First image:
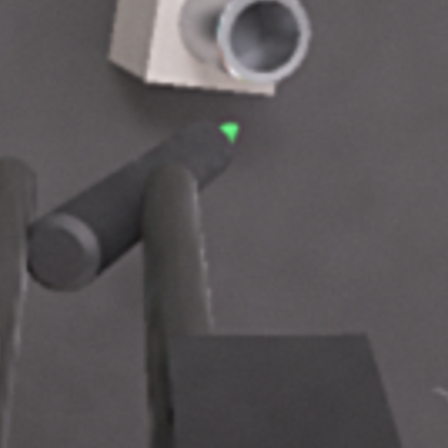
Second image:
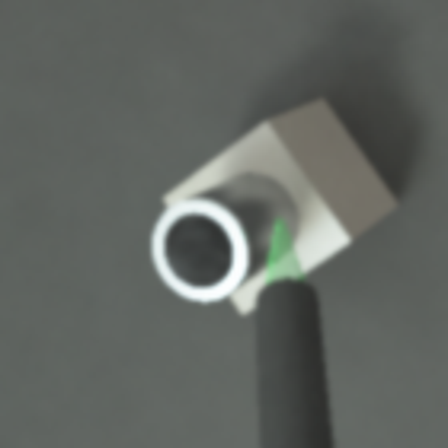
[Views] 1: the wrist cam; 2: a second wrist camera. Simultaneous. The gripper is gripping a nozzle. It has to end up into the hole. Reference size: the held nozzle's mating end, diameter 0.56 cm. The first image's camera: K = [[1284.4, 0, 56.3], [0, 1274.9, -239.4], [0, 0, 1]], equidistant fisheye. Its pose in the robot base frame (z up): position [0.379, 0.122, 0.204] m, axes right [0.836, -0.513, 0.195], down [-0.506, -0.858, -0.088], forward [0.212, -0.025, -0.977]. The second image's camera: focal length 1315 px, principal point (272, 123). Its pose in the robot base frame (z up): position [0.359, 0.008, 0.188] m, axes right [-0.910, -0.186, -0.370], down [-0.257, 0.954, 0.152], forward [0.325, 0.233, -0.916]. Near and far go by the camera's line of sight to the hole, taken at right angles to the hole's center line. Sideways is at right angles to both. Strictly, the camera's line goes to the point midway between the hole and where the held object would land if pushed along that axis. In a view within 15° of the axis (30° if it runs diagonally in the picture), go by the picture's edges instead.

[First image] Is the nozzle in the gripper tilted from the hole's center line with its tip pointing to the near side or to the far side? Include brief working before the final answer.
Tip at (233, 128)
50 mm back along its center line: (125, 207)
If it were straight, that would be at (384, 211)
The difference has a component of 206.6 px to the near side
At about 8.49 px/mm, that's 206.6 / 8.49 = 24.3 mm
Its back end leans asin(24.3 / 50) = 29° that way, so its tip points to the far side
Answer: far side
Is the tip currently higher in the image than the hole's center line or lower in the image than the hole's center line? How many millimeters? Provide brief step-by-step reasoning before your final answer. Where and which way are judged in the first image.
Tip at (233, 128), hole at (265, 36)
Gap along the axis ≈ 2.0 mm
Pushed straight in, it lands at (228, 125)
Its miss has a component of 96.4 px toward the bottom of the picture
Scale that way ≈ 6.86 px/mm
Offset = 96.4 / 6.86 = 14.1 mm
Answer: lower, 14.1 mm
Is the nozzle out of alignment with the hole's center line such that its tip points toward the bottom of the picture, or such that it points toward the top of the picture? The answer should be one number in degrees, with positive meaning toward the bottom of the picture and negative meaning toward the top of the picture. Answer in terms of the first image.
-12
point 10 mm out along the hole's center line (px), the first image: (290, 44)
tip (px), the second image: (281, 221)
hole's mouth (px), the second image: (198, 251)
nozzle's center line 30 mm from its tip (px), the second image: (292, 378)
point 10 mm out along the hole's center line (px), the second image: (166, 269)
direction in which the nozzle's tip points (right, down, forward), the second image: [-0.04, -0.52, 0.85]
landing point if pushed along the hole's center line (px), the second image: (286, 218)
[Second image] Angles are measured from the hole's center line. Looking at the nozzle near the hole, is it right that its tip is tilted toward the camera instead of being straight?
No
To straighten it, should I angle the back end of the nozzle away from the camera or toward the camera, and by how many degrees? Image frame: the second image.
Away from the camera, 7 degrees
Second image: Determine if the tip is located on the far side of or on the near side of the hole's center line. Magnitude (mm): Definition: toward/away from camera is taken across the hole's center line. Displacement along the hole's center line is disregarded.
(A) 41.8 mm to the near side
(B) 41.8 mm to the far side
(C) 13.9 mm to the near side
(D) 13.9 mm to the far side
C
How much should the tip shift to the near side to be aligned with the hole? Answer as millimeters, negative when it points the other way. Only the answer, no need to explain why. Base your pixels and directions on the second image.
-13.9
